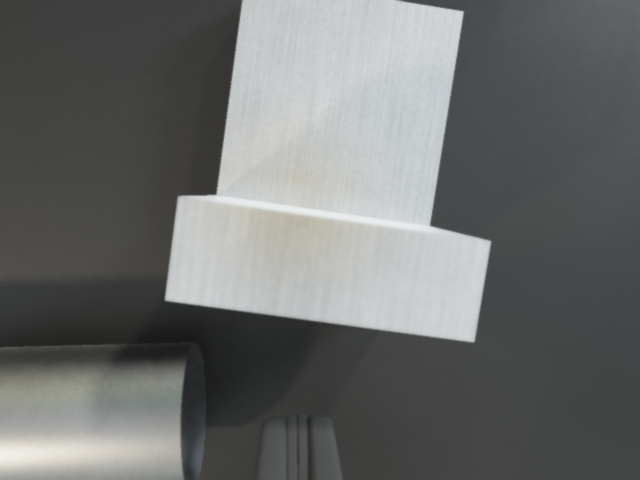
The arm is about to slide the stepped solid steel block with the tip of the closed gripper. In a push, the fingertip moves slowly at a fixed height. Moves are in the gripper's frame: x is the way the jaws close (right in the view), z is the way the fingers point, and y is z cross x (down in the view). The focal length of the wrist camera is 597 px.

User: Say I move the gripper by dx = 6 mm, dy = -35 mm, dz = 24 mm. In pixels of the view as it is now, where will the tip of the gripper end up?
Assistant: (324, 235)

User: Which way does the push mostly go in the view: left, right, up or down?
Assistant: up

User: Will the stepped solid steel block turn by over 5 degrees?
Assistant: No
